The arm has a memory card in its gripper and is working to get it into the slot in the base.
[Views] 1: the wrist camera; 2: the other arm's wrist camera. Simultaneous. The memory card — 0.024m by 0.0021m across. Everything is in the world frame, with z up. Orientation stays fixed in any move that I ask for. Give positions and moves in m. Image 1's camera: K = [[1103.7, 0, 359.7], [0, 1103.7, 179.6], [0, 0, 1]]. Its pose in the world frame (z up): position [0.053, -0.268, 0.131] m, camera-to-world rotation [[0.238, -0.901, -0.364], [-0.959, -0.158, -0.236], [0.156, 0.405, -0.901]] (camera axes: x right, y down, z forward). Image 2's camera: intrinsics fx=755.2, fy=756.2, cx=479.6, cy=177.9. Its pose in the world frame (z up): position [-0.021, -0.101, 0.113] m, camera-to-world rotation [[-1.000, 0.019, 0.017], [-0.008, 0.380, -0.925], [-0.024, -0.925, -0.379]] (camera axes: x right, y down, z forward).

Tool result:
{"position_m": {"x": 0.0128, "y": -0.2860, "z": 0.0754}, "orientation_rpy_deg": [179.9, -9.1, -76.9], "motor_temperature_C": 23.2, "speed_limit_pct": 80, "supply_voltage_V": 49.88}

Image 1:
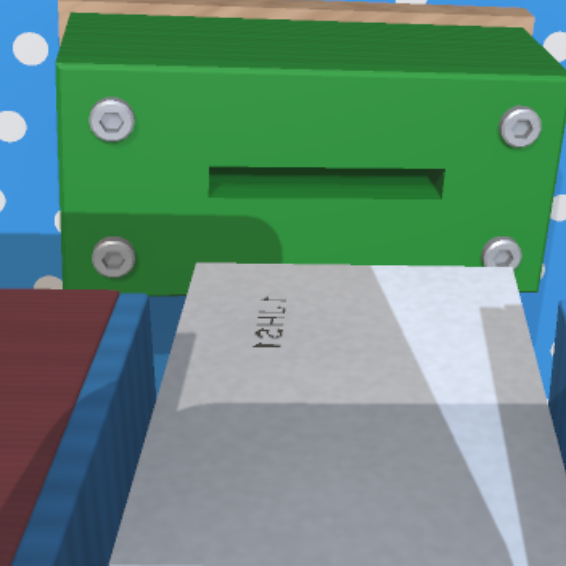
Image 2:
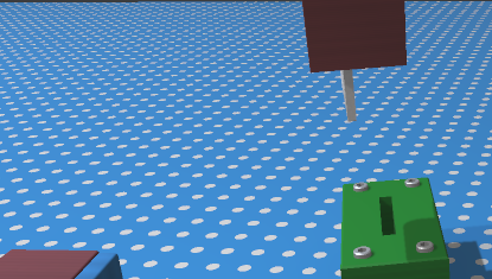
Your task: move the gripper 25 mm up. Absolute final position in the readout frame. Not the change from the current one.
{"x": 0.0128, "y": -0.2860, "z": 0.1004}
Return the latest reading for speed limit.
80%
